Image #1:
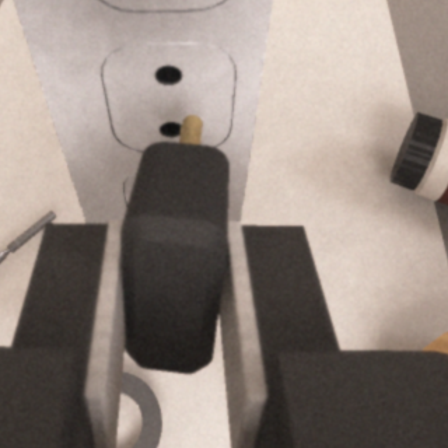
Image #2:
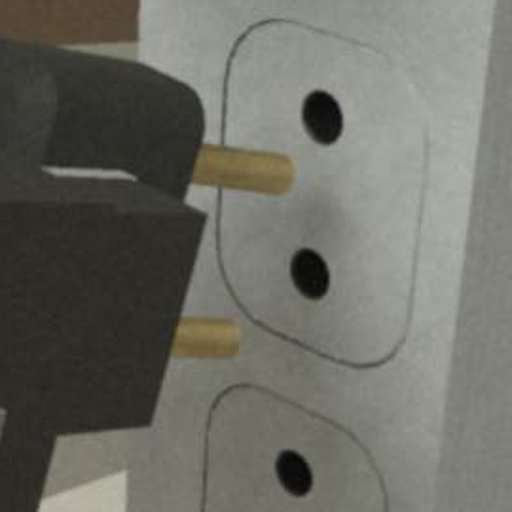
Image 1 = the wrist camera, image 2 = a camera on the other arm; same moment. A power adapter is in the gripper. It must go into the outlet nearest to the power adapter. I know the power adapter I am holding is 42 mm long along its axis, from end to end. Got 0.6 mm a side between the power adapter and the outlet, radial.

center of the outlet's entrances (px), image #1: (170, 104)
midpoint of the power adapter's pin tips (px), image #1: (190, 158)
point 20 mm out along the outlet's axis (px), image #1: (168, 172)
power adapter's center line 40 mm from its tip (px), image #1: (170, 304)
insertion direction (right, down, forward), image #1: [0.02, -0.78, 0.63]
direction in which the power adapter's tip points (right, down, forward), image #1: [0.12, -0.55, 0.83]
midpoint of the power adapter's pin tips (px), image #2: (256, 258)
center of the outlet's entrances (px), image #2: (315, 197)
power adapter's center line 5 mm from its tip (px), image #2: (223, 255)
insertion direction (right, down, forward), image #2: [0.70, -0.35, 0.62]
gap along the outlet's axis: 15.0 mm
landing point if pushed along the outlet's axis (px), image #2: (345, 224)
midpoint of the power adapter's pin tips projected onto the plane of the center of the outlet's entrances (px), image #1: (189, 109)
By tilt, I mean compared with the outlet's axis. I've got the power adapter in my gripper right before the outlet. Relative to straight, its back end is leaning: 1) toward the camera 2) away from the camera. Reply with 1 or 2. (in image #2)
1
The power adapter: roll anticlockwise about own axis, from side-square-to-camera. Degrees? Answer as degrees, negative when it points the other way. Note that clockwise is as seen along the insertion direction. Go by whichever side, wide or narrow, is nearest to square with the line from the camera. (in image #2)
-17
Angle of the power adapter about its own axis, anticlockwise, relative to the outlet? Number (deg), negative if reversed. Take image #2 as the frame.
-2
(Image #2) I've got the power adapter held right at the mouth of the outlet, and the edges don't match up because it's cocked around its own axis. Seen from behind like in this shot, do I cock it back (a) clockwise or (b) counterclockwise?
b
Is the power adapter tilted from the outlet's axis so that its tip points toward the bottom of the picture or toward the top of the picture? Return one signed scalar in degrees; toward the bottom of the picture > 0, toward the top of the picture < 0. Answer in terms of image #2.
18
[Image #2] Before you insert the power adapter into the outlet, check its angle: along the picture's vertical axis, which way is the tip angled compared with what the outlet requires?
Down
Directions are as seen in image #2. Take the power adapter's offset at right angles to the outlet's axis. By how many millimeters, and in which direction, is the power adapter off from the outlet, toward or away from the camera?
3.1 mm toward the camera
